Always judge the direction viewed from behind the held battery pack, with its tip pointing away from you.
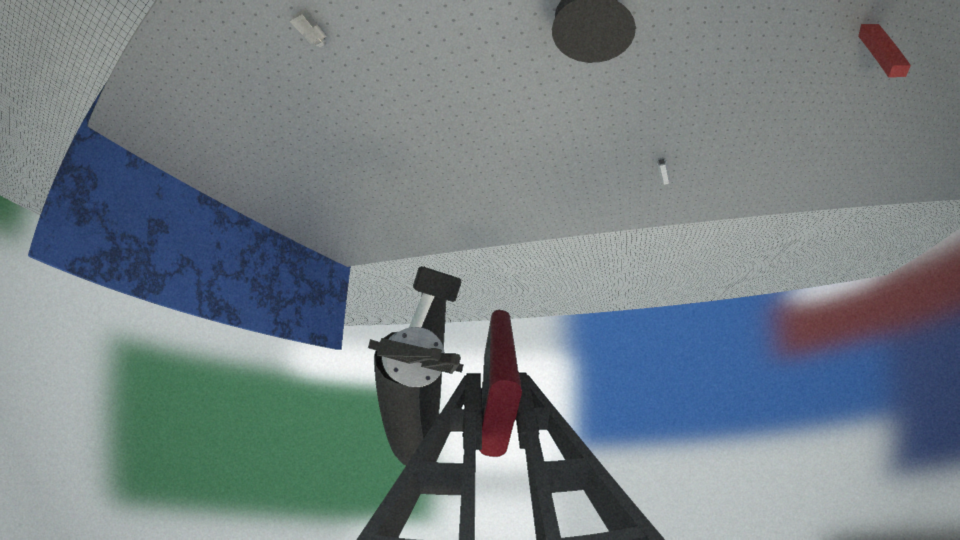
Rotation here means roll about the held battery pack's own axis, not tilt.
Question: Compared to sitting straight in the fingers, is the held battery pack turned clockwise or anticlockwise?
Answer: Clockwise
